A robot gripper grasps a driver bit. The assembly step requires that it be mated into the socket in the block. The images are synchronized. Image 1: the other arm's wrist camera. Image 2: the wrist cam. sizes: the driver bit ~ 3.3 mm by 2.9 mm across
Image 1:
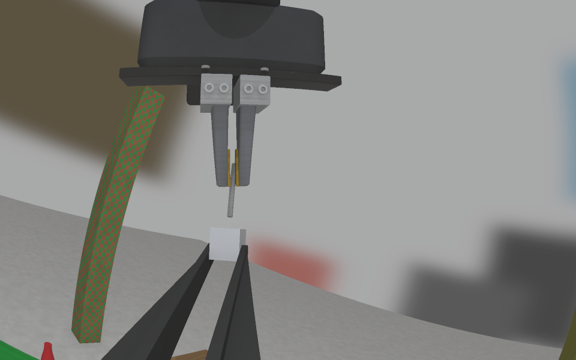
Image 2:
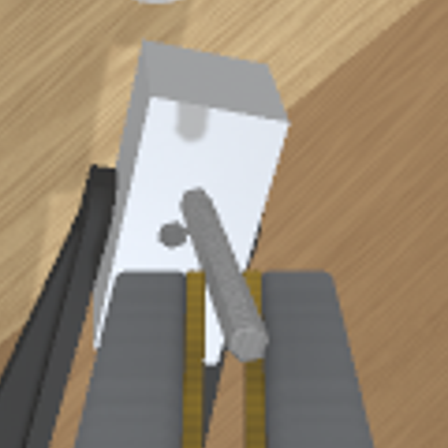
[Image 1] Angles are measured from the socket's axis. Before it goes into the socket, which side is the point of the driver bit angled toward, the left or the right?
It's angled toward the left.

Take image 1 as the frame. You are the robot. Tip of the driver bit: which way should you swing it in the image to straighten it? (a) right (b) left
a

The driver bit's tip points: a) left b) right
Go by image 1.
a

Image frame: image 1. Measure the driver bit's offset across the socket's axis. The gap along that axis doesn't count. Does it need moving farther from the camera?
No.

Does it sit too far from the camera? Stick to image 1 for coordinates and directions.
Yes.

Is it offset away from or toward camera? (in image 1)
Away

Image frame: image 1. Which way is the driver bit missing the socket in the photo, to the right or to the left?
It's missing it to the right.

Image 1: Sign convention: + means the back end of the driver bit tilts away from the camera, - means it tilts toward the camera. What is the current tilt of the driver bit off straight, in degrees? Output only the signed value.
+9

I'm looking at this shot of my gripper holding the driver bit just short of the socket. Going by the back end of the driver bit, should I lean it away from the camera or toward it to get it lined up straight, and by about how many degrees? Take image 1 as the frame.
Toward the camera, 9°
